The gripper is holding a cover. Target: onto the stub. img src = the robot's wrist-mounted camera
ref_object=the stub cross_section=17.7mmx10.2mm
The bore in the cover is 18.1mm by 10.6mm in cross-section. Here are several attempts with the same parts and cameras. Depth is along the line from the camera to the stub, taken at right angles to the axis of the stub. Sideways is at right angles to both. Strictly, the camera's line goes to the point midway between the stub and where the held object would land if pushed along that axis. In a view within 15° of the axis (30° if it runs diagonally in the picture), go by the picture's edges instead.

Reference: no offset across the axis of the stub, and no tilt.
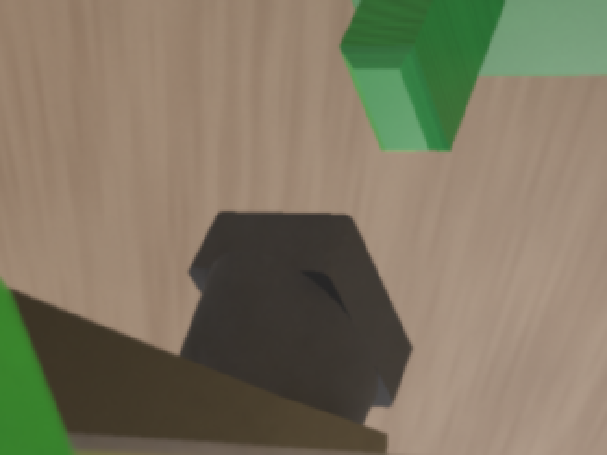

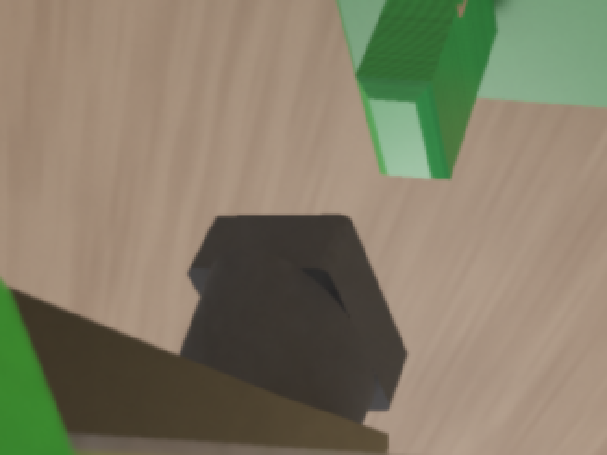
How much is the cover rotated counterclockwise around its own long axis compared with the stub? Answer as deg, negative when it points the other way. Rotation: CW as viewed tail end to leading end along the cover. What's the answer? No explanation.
7.4
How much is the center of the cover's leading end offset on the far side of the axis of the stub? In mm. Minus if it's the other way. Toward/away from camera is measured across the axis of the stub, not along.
-3.3
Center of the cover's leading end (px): (316, 288)
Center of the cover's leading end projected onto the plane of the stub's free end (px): (382, 114)

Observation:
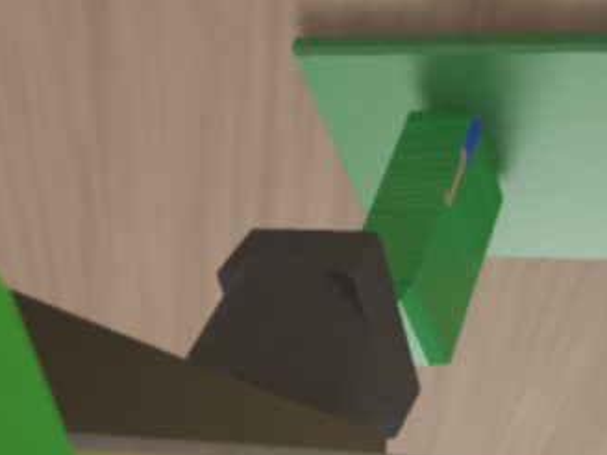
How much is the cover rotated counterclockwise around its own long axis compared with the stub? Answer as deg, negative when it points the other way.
0.0
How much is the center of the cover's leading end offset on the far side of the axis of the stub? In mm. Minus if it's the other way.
-13.8
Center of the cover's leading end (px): (338, 313)
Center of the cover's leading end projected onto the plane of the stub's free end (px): (362, 255)

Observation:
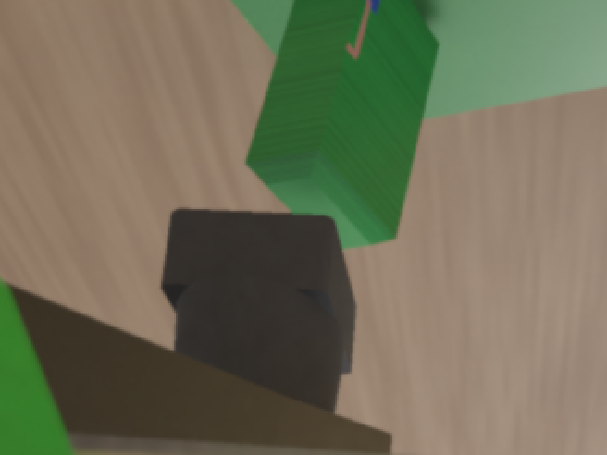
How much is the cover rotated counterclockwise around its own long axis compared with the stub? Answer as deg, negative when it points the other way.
-26.0
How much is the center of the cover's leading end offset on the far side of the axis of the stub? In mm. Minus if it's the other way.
-4.3
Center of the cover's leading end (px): (271, 261)
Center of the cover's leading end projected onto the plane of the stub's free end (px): (292, 186)

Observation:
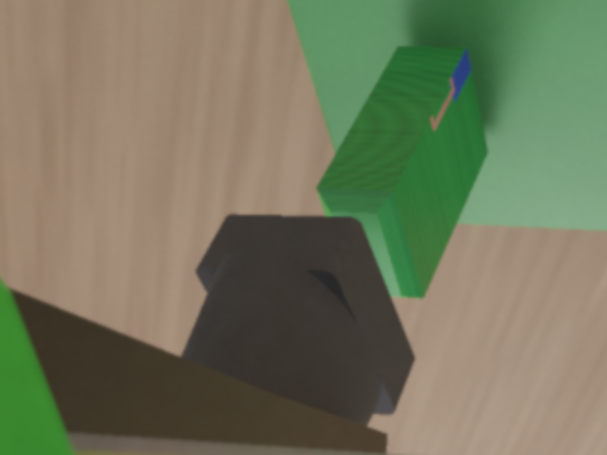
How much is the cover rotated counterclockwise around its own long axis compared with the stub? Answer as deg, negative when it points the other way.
2.1
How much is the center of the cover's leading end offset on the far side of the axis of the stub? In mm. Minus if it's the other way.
-3.9
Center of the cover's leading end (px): (325, 290)
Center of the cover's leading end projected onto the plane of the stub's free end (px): (358, 226)

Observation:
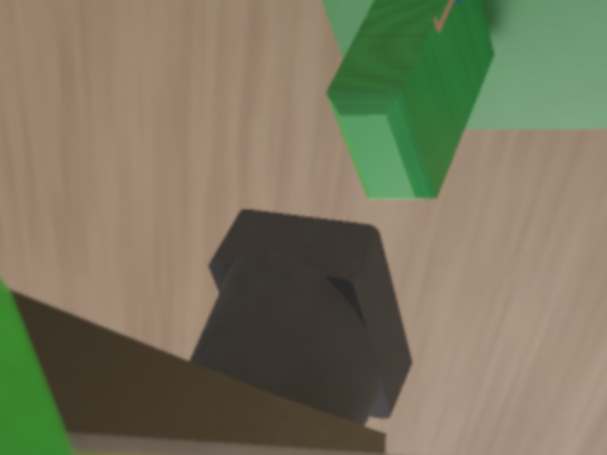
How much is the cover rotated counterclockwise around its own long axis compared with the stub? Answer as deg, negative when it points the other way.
-6.5
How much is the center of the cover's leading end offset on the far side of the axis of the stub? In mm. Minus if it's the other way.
-1.1
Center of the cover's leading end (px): (331, 290)
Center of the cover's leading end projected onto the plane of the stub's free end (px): (390, 157)
